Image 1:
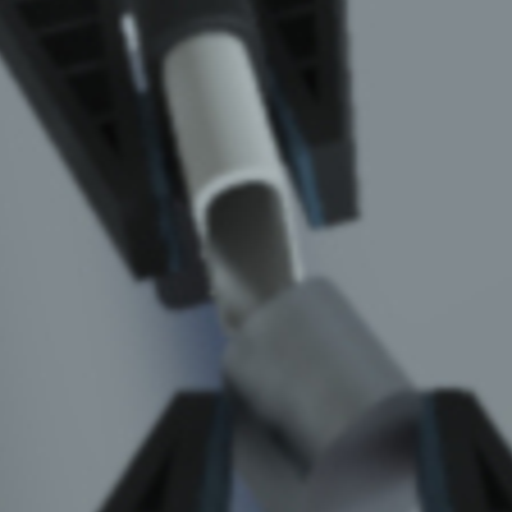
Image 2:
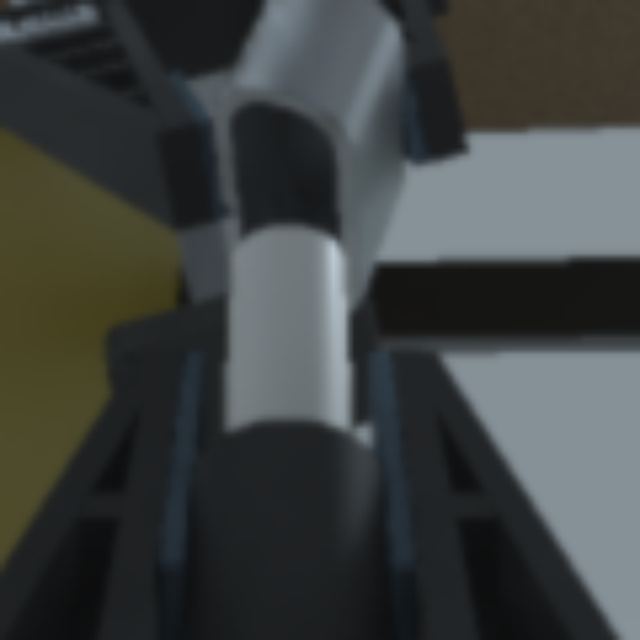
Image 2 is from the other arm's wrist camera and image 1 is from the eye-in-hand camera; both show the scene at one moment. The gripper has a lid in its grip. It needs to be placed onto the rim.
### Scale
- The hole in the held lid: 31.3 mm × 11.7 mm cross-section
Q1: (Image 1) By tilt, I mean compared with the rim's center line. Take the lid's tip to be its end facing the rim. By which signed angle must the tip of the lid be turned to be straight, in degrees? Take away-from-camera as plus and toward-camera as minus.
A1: +9°
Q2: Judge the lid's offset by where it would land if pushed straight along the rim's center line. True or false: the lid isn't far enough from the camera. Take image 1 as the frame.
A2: False
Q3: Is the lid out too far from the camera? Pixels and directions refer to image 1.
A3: Yes
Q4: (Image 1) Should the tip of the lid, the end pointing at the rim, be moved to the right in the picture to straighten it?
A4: Yes
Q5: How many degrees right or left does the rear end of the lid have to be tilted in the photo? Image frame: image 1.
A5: 20° left.
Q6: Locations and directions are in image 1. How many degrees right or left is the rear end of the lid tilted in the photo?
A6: 20° right.
